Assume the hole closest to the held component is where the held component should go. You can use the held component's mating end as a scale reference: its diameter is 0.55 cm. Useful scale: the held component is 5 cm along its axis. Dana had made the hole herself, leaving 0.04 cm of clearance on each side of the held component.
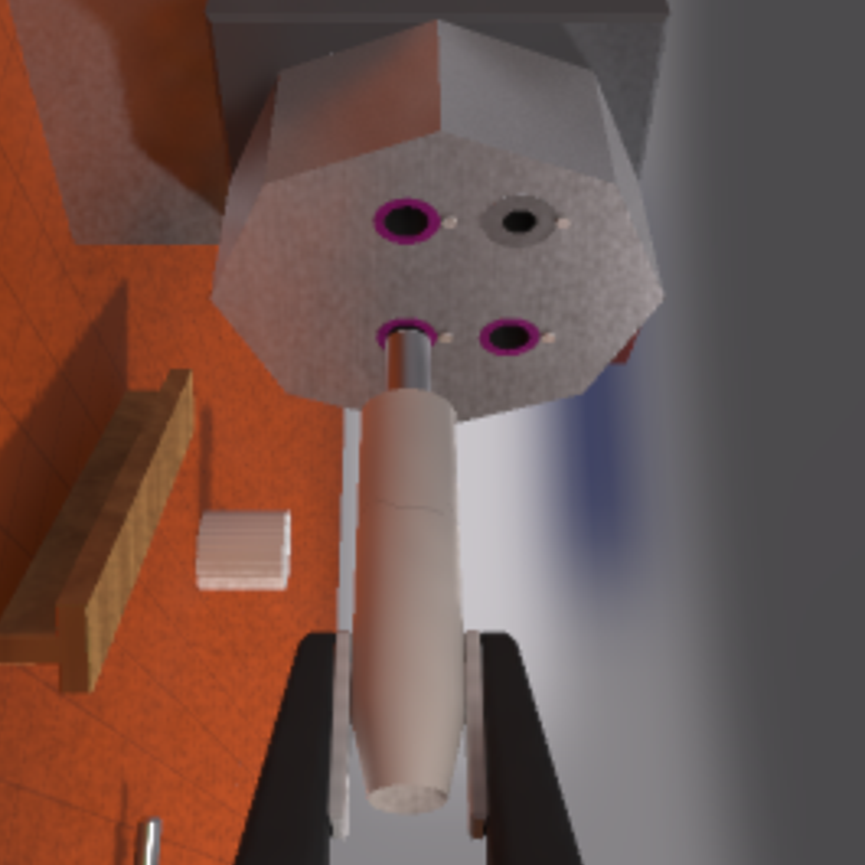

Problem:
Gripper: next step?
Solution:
It's lined up and straight, so push it straight in.
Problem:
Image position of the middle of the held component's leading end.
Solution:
x=408, y=338
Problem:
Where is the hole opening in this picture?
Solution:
x=406, y=221
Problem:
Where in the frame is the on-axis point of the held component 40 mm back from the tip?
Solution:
x=408, y=683
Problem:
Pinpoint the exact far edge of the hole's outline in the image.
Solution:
x=406, y=237
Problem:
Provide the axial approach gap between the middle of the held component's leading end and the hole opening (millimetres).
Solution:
19.6 mm
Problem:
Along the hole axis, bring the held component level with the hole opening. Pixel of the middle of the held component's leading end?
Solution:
x=408, y=220
